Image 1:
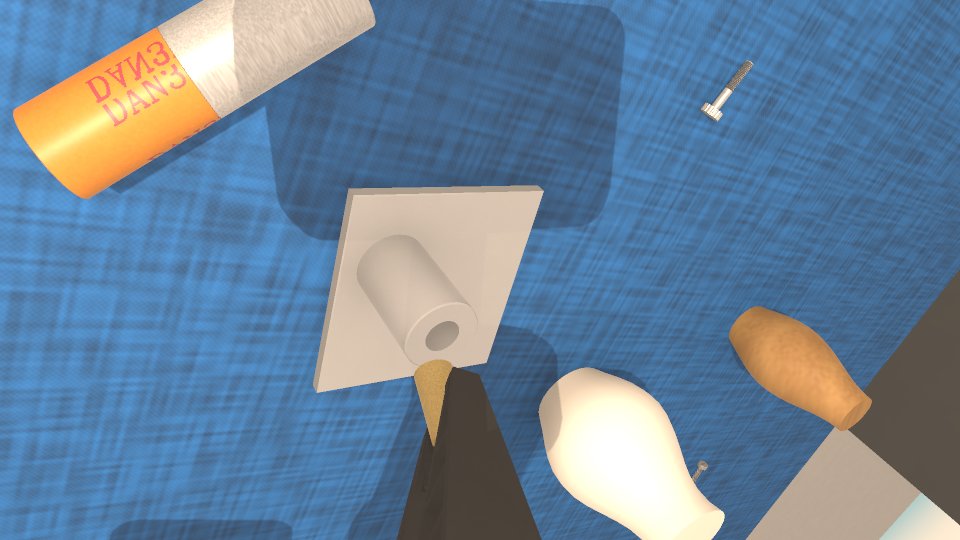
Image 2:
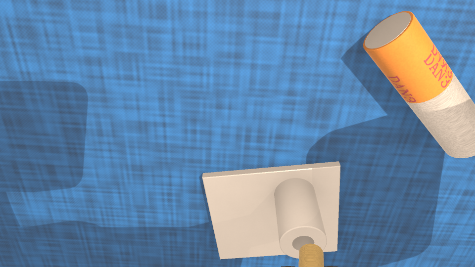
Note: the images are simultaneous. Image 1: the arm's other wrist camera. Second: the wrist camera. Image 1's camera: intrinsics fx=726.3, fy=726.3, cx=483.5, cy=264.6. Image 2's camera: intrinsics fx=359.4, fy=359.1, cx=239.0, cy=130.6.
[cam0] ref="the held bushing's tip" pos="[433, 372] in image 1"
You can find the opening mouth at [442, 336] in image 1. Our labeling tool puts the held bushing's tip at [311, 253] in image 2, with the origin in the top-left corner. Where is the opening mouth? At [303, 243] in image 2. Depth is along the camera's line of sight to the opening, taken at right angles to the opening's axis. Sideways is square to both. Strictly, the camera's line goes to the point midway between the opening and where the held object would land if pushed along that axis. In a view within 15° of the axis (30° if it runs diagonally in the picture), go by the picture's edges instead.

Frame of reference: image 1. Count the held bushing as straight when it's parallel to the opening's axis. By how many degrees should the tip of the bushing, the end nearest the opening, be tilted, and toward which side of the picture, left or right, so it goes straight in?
14° to the left

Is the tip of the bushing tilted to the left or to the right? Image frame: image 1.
The tip is tilted to the right.

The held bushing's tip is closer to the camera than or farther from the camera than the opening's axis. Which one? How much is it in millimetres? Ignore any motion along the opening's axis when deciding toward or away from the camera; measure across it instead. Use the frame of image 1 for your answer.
7.5 mm closer

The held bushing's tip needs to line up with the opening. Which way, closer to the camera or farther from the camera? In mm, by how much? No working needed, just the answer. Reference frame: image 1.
7.5 mm farther
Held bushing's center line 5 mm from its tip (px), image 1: [438, 388]
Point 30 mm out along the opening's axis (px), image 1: [499, 414]
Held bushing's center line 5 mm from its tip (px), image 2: [311, 261]
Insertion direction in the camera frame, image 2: [0.01, -0.53, 0.85]
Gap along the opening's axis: 14.0 mm
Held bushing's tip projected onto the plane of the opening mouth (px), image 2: [306, 227]
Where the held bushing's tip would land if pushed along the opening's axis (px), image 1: [409, 336]

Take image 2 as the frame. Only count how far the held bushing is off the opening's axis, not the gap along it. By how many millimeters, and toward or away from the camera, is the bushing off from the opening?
10.0 mm toward the camera.
